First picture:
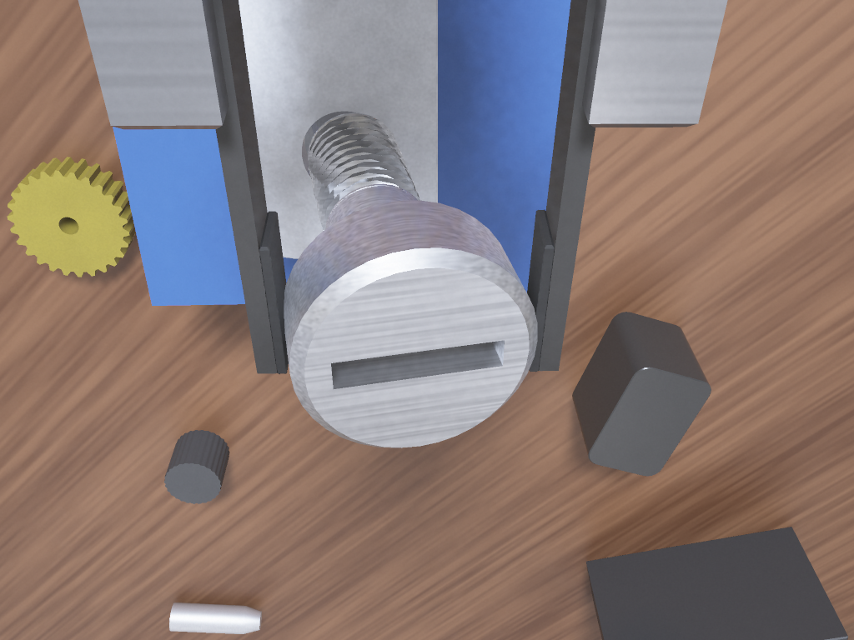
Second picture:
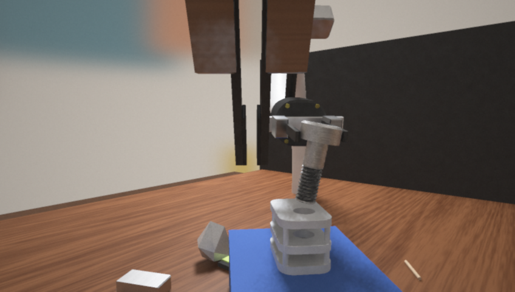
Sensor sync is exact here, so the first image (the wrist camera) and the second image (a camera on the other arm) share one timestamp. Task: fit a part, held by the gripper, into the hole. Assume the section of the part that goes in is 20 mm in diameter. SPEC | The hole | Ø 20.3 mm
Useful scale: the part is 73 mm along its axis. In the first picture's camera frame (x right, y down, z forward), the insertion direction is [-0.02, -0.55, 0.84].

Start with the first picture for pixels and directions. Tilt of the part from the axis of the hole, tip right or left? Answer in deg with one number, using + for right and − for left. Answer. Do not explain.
-11
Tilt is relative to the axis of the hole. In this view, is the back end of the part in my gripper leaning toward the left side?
No
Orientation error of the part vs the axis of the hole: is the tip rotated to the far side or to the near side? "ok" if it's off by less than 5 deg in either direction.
ok
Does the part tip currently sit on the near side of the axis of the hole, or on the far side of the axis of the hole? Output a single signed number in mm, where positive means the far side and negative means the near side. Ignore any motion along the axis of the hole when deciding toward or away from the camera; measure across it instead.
-4
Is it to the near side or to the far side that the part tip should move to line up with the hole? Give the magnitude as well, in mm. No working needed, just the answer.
Far side, 4 mm
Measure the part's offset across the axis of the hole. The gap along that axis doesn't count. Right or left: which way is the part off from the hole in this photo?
It's off to the right.
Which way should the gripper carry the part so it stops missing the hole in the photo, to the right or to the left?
It should carry it to the left.
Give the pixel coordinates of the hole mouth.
(346, 154)
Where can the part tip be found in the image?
(352, 153)
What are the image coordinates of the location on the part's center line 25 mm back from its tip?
(369, 209)
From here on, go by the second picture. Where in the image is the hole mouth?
(303, 210)
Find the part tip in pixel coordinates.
(305, 200)
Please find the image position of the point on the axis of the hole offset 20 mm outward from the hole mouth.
(304, 189)
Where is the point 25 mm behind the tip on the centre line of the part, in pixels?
(310, 175)
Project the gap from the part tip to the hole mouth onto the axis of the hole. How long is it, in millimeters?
9 mm
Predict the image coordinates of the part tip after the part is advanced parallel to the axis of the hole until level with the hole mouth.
(305, 209)
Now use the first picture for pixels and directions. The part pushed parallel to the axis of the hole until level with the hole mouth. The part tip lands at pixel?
(354, 139)
